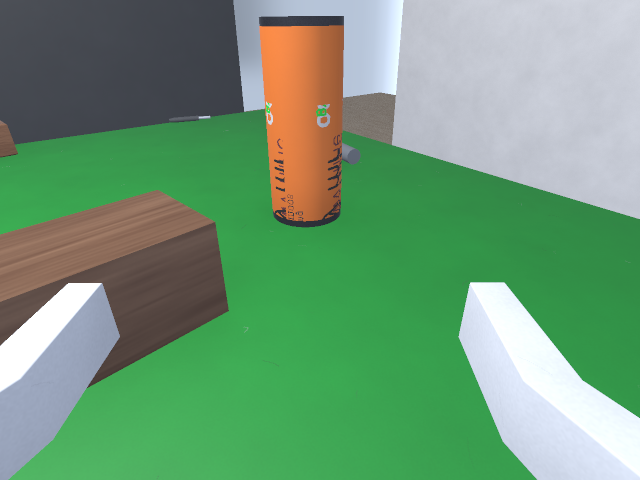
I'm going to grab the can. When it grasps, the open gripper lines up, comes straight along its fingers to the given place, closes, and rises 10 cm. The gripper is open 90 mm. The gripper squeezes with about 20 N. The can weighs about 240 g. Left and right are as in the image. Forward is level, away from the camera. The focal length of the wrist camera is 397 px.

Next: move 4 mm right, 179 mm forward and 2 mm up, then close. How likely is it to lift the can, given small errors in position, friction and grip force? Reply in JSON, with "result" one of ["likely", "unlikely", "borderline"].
{"result": "unlikely"}

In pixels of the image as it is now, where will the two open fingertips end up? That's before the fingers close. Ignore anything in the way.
(243, 132) and (382, 131)

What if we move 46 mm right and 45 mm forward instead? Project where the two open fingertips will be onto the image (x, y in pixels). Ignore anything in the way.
(298, 228) and (553, 228)

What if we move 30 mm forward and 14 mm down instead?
(162, 286) and (428, 286)

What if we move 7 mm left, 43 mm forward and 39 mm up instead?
(118, 119) and (415, 118)

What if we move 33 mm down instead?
(141, 399) and (445, 400)
